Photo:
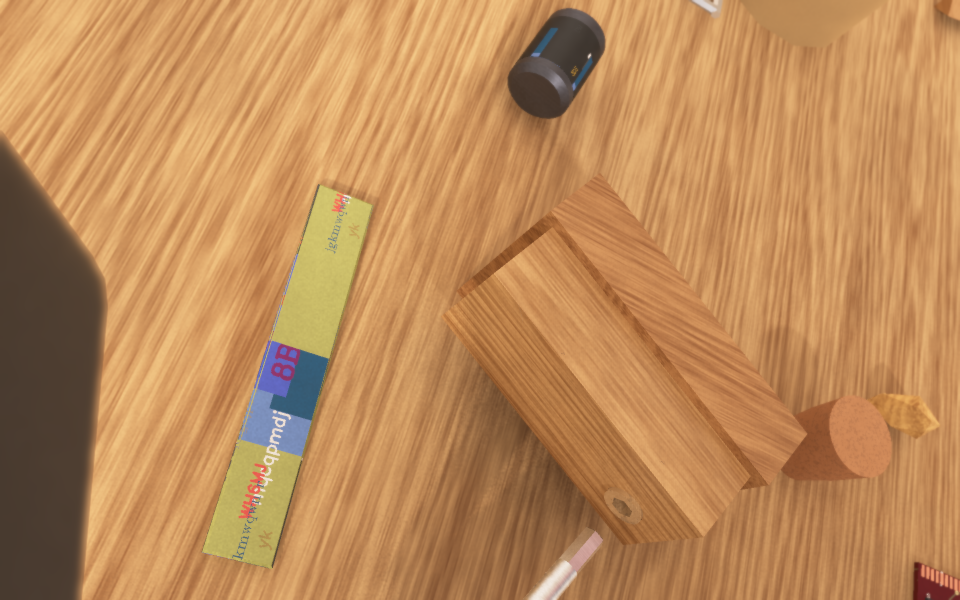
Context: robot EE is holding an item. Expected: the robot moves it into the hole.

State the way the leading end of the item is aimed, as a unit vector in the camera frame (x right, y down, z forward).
[0.67, -0.56, 0.48]
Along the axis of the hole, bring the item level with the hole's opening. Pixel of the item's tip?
(615, 511)
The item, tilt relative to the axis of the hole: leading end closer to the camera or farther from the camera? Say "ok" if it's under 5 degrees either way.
ok
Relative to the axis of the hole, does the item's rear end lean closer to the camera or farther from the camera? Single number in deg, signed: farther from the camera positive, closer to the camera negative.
2
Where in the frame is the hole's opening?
(621, 507)
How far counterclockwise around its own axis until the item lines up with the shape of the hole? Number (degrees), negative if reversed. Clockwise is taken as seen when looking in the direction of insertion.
-1
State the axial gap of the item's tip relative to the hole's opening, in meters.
0.008
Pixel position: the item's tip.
(594, 535)
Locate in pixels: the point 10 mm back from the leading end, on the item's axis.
(567, 567)
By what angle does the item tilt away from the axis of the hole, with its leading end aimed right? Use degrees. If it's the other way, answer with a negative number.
-1
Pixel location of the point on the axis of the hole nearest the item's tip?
(600, 531)
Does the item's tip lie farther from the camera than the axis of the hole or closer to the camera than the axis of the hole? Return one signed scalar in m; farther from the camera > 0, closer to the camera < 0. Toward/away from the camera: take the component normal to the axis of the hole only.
0.003
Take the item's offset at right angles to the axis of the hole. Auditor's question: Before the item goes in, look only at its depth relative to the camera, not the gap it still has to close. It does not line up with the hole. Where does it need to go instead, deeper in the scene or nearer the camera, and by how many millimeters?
Nearer the camera, 3 mm
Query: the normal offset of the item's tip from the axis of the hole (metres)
0.003
